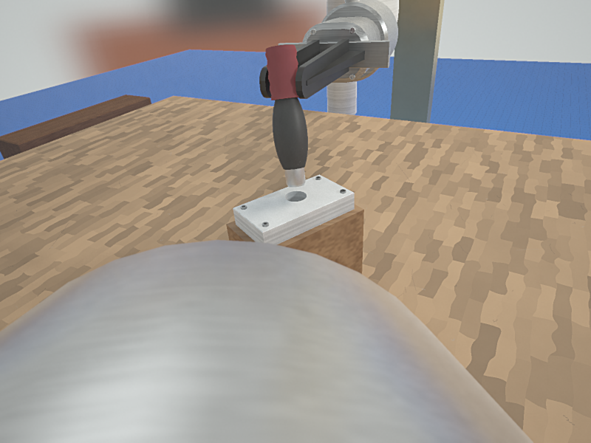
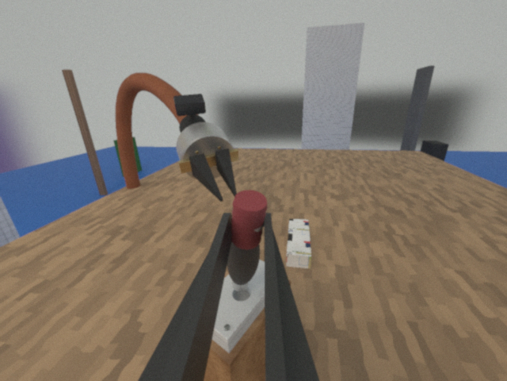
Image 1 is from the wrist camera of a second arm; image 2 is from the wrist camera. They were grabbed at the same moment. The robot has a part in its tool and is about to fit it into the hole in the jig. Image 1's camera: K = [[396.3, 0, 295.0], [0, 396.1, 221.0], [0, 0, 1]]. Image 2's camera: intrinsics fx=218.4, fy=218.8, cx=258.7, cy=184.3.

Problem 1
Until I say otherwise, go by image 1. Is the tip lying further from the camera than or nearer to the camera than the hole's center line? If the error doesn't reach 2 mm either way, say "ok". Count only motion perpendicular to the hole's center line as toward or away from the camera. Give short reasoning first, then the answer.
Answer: Image 1: tip at (296, 185), hole at (295, 196)
Image 2: tip at (239, 284), hole at (241, 293)
Let g be the gap along the axis, d the offset away from image 1's camera, and s the offset to the right in image 1
s ≈ 0.8 mm
In image 1 it looks 7.2 mm out along the axis: 0.88 g + 0.48 d = 7.2
In image 2 it looks 6.2 mm out along the axis: 0.68 g - 0.71 d - 0.17 s = 6.2
Solving: g = 8.6 mm, d = -0.7 mm
Answer: ok

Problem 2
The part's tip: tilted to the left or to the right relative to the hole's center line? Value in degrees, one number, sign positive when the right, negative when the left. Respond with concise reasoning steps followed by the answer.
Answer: Tip at (296, 185)
50 mm back along its center line: (287, 109)
If it were straight, that would be at (290, 112)
The difference has a component of 3.2 px to the left
At about 1.59 px/mm, that's 3.2 / 1.59 = 2.0 mm
Its top leans asin(2.0 / 50) = 2° that way, so its tip points to the right
Answer: +2

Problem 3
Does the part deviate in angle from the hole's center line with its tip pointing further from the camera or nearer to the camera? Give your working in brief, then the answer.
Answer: If it were straight, the part would be seen about 63° from end-on
It's seen about 80° from end-on
Its top leans 80 - 63 = 17° further from the camera, so its tip points nearer to the camera
Answer: Nearer
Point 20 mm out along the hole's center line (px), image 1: (293, 169)
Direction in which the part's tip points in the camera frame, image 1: [0.11, 0.96, 0.27]
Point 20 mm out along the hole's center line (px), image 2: (240, 273)
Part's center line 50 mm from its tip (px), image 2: (245, 243)
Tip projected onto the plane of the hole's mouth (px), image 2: (240, 292)
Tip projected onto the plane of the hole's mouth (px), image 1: (297, 196)

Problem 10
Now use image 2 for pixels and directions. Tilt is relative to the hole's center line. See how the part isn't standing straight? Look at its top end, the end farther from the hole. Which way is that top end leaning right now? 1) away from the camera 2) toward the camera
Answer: 2
